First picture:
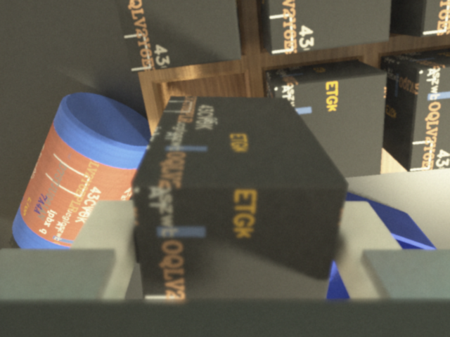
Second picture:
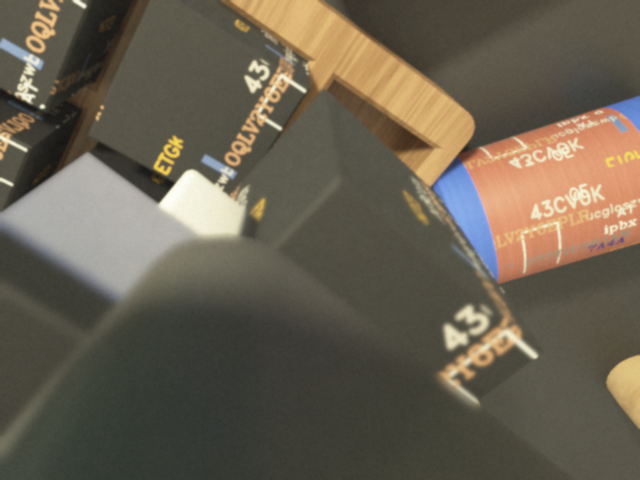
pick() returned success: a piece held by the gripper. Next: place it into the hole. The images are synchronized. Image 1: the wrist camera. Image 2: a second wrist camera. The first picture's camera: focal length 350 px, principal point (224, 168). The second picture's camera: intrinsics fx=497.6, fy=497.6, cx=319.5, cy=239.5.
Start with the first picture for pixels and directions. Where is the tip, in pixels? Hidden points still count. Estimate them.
(227, 149)
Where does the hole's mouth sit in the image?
(206, 122)
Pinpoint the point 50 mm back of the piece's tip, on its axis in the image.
(232, 214)
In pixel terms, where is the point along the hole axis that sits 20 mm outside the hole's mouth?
(202, 133)
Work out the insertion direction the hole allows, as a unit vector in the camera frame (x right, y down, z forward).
[0.04, -0.41, 0.91]
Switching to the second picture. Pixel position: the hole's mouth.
(350, 167)
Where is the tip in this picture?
(329, 200)
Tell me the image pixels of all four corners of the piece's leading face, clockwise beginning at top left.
(324, 91), (435, 195), (333, 291), (223, 206)
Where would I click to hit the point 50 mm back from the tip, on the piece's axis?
(338, 289)
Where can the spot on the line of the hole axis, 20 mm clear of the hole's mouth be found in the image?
(355, 188)
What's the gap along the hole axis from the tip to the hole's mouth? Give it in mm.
45.9 mm
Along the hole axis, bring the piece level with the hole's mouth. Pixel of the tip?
(321, 148)
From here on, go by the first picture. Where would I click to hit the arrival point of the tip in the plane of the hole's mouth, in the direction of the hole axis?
(230, 119)
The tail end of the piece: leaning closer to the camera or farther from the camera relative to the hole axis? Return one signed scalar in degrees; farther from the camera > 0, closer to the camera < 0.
1
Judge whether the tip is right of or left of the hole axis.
right
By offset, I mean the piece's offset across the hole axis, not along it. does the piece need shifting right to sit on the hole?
no
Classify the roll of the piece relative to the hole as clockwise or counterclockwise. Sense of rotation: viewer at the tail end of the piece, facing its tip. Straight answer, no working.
clockwise
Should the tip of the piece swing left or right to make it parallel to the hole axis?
right
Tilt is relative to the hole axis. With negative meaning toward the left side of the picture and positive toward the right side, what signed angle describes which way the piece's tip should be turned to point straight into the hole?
+4°
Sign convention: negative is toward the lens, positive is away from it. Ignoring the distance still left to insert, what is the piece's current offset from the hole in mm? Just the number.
-4.3
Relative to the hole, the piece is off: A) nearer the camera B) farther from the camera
A
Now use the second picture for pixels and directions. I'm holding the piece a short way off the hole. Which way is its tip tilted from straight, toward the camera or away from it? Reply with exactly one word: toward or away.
away
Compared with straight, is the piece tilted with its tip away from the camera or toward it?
It's tilted with its tip away from the camera.
